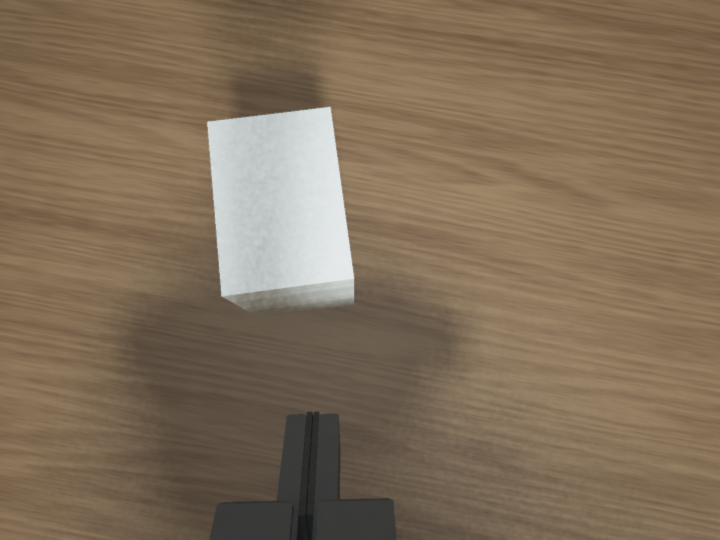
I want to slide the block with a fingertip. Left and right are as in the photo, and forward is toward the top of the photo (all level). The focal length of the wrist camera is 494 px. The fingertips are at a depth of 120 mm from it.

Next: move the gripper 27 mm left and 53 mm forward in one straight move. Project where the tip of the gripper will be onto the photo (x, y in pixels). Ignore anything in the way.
(216, 218)

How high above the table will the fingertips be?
43 mm

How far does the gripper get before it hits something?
About 33 mm
